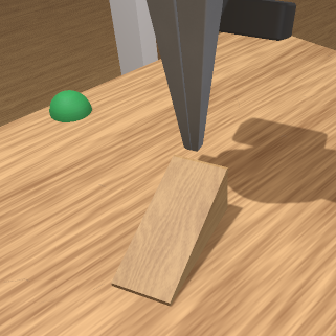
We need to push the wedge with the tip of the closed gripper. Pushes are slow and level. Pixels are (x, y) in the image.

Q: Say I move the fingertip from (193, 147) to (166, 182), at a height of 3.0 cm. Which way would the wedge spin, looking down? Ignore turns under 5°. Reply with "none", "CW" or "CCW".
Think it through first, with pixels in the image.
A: In the image, it goes mostly down.
The center of mass is at (181, 217). Projected to the push's height, it's at (180, 198).
The push's line passes left of the center of mass.
Pushing down, left of the center of mass, turns it counterclockwise.
Answer: CCW
